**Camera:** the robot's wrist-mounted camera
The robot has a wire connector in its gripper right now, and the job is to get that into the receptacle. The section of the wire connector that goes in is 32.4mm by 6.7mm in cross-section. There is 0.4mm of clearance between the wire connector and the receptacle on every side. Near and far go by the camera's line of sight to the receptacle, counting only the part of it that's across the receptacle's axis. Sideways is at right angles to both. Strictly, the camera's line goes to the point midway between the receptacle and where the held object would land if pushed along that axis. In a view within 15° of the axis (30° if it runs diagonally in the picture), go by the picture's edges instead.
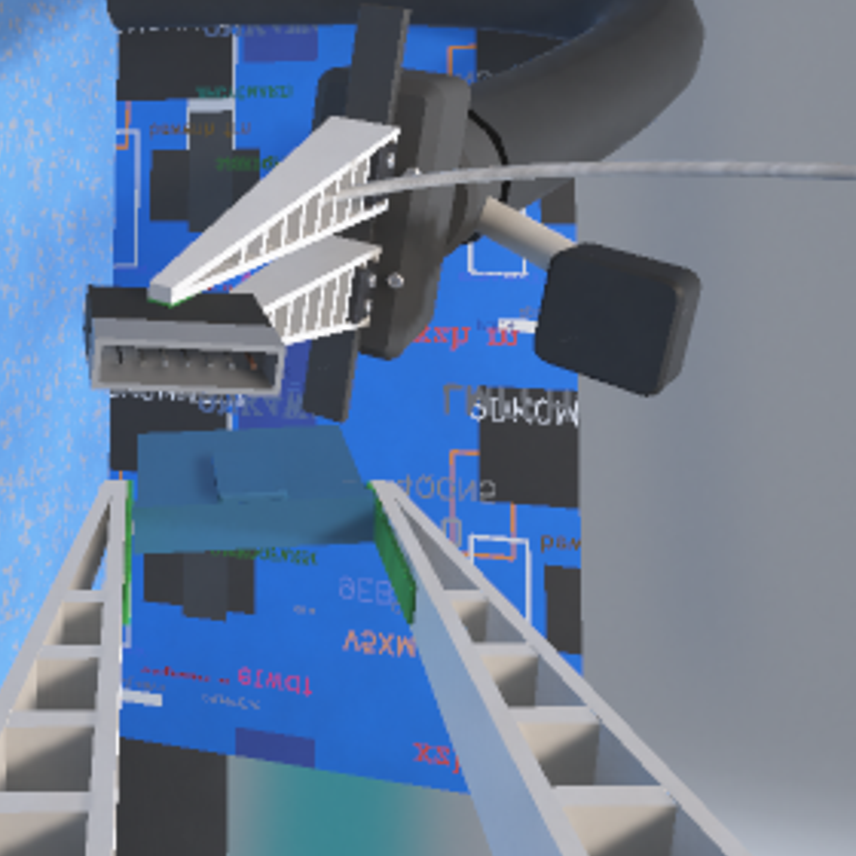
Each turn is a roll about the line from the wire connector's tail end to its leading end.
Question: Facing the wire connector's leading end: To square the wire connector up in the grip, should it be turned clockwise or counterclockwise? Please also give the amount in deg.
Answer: Counterclockwise, 3.1°
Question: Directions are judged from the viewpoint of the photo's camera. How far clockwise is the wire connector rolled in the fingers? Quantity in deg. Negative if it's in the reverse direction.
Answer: -3.1
